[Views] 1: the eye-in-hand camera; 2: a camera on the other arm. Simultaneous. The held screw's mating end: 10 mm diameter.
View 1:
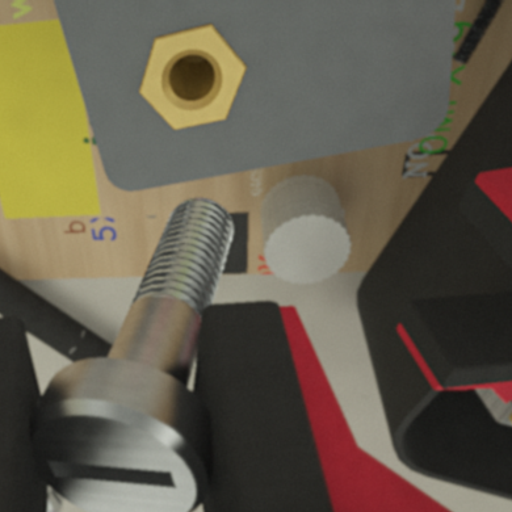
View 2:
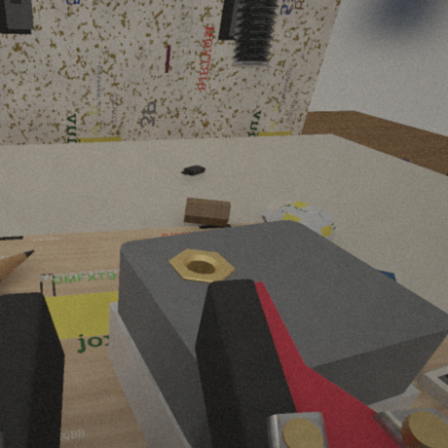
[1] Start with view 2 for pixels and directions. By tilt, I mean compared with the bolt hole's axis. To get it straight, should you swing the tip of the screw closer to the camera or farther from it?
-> farther

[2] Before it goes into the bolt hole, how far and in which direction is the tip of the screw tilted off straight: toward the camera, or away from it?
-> 9° toward the camera

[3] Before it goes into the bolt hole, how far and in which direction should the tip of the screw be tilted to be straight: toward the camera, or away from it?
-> 9° away from the camera

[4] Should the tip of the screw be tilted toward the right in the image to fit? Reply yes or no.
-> no

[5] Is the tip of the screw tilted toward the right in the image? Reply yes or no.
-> yes

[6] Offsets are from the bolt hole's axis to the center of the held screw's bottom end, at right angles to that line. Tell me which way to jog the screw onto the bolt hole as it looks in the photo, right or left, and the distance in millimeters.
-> Left, 2.4 millimeters

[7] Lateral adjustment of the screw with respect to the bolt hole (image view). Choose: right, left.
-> Left

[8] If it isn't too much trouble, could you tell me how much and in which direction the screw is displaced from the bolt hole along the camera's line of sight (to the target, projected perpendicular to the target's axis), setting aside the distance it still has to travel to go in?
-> 2.6 mm toward the camera

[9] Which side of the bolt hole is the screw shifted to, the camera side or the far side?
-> The camera side, 2.6 mm.

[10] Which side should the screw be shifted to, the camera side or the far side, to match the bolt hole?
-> The far side, 2.6 mm.
